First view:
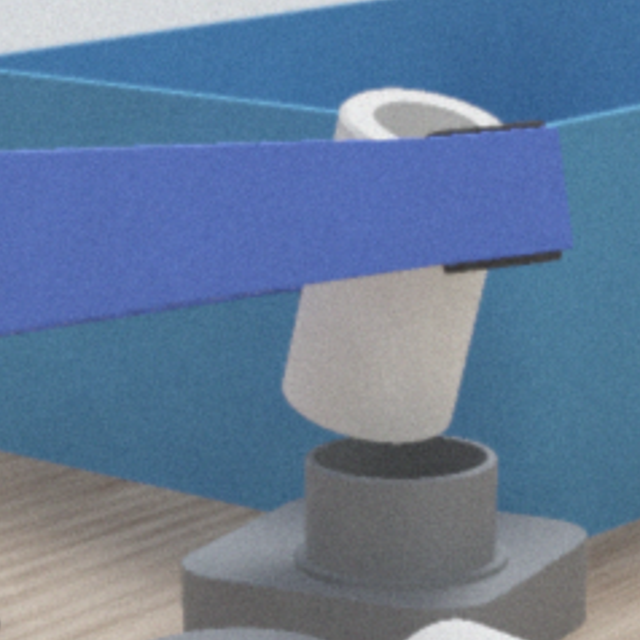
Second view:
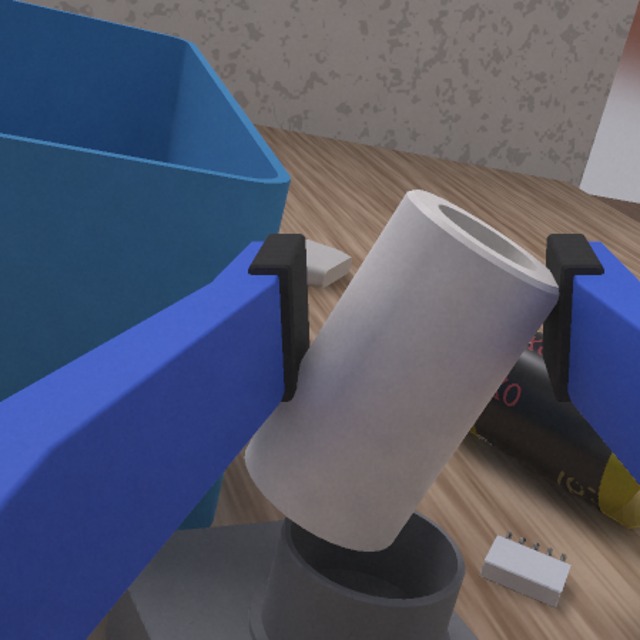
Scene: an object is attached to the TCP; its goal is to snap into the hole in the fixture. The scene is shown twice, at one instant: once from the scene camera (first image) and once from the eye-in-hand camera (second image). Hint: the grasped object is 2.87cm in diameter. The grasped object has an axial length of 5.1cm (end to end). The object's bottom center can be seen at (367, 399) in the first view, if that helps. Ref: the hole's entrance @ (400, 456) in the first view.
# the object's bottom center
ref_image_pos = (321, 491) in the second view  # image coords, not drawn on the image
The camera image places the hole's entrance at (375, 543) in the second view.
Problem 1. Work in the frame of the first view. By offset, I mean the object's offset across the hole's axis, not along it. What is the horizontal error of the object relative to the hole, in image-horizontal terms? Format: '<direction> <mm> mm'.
left 5.6 mm
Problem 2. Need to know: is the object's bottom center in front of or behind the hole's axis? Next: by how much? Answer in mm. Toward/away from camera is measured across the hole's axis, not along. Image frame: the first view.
9.4 mm behind
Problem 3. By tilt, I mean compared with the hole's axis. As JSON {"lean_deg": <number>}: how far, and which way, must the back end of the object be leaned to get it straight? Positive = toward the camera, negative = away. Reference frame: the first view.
{"lean_deg": -13.3}
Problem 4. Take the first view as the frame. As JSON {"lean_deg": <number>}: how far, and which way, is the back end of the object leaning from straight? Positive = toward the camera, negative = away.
{"lean_deg": 13.3}
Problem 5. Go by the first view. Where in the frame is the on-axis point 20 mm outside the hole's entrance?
(400, 338)
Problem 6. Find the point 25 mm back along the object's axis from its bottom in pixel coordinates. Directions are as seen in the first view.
(397, 267)
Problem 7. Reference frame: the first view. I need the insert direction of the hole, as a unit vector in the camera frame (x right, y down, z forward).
[0.01, 0.96, 0.27]
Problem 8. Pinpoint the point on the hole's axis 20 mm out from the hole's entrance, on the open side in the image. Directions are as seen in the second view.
(404, 440)
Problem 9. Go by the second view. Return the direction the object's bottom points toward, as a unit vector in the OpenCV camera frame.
[-0.53, 0.82, 0.21]
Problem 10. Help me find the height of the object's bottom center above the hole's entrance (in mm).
7.3
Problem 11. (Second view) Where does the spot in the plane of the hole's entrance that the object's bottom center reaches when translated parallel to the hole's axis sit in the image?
(311, 528)
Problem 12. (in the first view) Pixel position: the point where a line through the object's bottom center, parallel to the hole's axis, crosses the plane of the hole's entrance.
(367, 441)
